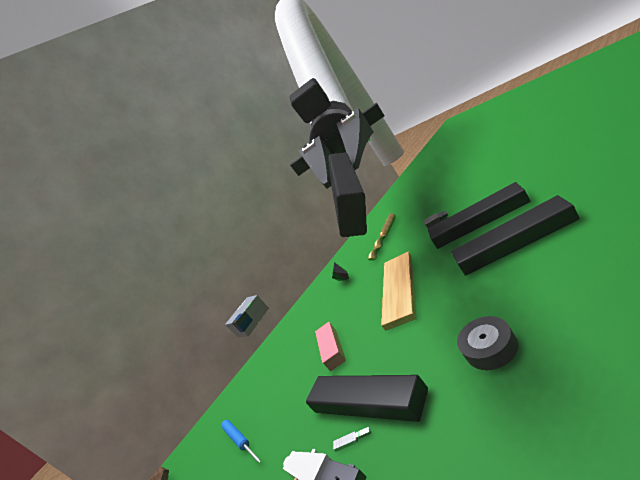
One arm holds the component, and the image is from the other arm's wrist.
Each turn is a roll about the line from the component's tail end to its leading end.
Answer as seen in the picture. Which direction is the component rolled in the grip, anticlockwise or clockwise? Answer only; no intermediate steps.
clockwise
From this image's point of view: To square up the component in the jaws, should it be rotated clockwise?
no
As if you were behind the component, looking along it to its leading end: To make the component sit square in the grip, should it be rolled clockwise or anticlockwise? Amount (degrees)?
clockwise, 30°
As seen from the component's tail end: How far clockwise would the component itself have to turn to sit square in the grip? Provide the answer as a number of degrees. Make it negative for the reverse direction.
30
